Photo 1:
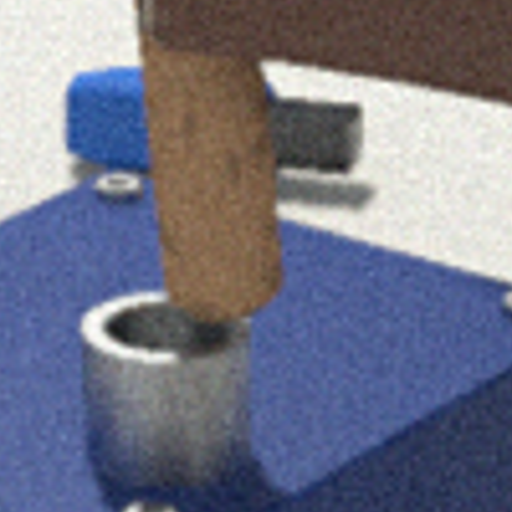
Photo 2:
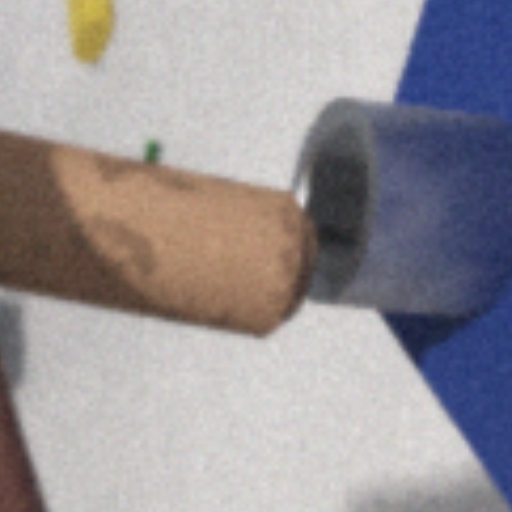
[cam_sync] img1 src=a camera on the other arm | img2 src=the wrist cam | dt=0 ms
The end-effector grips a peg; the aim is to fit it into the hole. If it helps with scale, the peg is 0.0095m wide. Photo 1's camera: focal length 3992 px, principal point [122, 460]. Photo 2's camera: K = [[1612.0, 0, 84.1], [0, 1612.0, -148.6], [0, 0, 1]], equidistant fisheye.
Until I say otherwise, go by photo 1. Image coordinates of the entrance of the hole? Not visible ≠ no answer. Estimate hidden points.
[167, 326]
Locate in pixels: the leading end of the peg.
[226, 303]
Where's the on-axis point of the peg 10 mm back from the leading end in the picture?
[215, 190]
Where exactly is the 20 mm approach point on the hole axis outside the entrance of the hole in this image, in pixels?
[167, 91]
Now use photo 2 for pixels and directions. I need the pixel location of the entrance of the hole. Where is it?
[330, 200]
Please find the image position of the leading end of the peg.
[297, 269]
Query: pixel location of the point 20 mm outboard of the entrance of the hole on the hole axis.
[31, 161]
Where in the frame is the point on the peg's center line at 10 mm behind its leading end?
[146, 239]
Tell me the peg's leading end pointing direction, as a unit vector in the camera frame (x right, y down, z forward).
[0.96, 0.24, 0.14]
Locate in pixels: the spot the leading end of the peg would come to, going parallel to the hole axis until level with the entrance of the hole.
[327, 272]
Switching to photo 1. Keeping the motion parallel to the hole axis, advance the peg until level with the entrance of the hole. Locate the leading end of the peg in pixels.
[226, 327]
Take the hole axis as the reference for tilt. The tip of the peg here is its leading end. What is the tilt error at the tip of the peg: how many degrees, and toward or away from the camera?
4° away from the camera
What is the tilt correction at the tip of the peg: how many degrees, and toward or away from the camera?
4° toward the camera
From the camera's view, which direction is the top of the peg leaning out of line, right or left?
Left
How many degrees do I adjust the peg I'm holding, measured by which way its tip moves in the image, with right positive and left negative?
-6°
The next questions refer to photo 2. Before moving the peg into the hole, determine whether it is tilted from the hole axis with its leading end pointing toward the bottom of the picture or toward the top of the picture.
down
